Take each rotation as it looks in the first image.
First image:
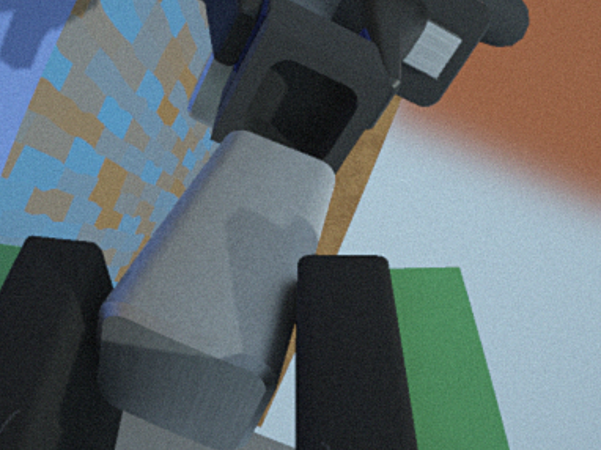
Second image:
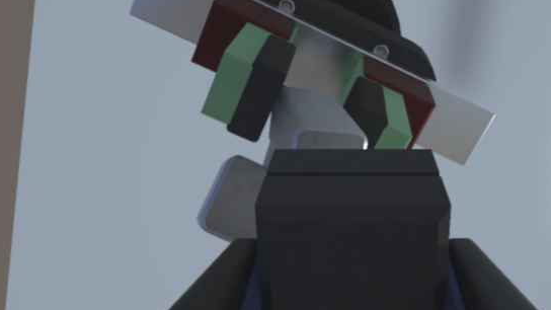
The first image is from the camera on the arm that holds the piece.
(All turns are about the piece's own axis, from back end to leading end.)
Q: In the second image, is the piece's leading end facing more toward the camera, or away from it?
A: toward

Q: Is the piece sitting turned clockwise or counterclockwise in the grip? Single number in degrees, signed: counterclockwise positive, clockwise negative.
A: -16.8

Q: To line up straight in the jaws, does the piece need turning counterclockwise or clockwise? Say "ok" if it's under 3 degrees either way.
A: counterclockwise
